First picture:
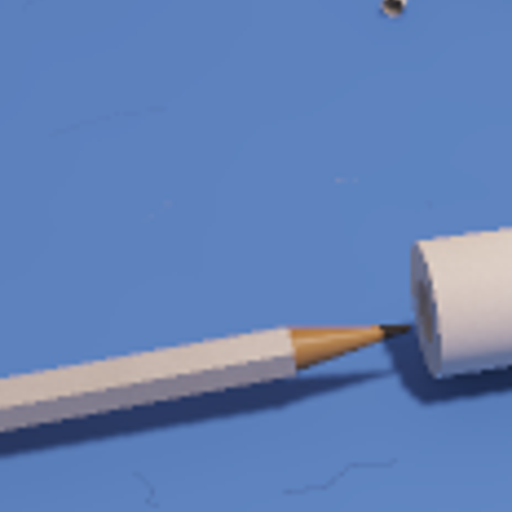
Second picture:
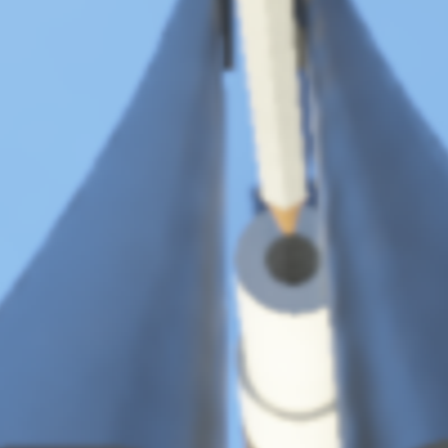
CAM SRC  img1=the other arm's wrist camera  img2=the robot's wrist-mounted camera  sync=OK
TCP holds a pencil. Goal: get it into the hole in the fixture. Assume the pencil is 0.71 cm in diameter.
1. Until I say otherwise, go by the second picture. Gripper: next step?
Move the pencil 2.3 mm to the near side. Then guide it straight in.
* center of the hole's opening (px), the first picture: (425, 310)
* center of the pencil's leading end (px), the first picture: (410, 328)
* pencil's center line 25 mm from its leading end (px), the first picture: (226, 362)
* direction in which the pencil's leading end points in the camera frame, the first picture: [0.94, -0.20, 0.26]
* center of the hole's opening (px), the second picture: (292, 259)
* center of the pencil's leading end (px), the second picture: (289, 239)
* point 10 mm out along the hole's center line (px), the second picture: (291, 231)
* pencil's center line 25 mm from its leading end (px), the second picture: (281, 158)
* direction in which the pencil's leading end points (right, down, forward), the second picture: [0.10, 0.66, 0.75]
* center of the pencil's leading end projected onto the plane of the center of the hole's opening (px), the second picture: (289, 245)
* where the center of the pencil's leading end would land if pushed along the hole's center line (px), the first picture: (426, 325)
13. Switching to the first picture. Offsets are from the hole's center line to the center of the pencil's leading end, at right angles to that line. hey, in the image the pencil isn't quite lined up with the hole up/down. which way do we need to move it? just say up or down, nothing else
up
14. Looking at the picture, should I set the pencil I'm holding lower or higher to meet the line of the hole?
higher
